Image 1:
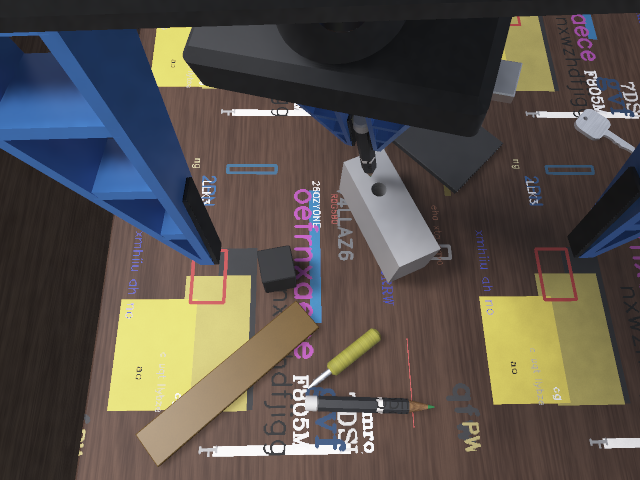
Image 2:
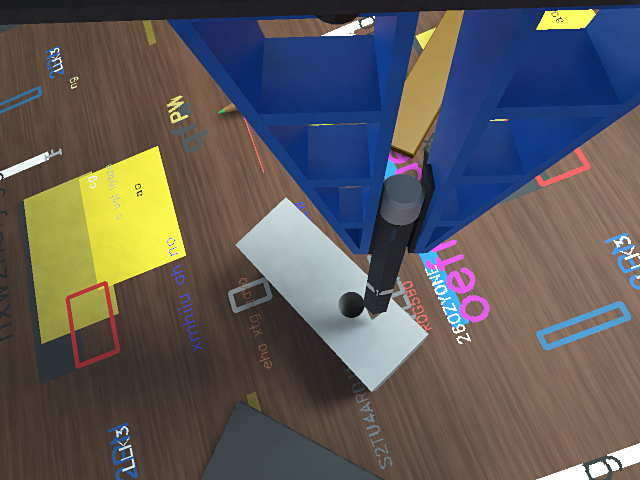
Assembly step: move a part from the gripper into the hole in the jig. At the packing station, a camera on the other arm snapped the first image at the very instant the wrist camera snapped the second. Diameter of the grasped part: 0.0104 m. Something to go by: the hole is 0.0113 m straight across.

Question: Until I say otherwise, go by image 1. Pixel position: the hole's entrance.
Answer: (378, 189)
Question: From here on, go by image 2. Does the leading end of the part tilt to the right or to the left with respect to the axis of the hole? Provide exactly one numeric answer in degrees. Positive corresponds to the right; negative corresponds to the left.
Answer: -8
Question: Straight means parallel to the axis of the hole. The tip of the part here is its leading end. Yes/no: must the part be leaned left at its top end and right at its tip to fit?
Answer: yes
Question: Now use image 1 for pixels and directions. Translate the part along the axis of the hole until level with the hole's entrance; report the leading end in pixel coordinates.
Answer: (369, 178)
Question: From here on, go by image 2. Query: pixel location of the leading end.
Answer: (372, 318)
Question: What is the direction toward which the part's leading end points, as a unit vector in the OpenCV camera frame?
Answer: [0.03, 0.49, 0.87]
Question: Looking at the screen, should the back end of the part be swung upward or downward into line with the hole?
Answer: downward
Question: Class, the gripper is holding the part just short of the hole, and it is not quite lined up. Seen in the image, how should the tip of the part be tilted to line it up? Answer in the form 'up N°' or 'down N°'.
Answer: up 12°
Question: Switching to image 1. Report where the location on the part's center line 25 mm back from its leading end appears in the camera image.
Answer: (368, 163)
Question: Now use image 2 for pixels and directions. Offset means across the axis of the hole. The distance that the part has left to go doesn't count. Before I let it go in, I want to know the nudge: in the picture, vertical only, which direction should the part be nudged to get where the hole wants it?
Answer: Up
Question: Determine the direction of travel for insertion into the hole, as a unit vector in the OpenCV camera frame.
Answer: [0.17, 0.30, 0.94]
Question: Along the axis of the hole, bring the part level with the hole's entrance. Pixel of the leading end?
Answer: (372, 319)
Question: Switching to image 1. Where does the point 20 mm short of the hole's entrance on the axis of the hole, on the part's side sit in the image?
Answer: (383, 176)
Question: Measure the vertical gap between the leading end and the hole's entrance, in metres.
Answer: 0.0033
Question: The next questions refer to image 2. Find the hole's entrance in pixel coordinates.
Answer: (351, 304)
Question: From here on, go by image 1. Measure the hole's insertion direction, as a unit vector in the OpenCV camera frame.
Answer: [-0.03, 0.32, 0.95]
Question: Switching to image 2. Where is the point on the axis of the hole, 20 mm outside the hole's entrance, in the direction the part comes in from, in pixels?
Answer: (346, 296)
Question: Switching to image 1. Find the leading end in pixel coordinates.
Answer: (370, 176)
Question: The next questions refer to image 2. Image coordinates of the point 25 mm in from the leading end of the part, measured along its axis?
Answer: (377, 295)
